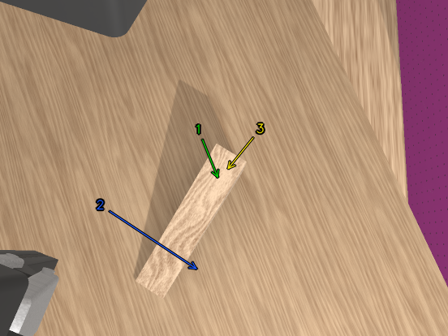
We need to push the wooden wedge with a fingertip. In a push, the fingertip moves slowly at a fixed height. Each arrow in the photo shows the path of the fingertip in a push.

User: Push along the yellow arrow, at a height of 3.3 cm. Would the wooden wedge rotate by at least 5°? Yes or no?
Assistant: No
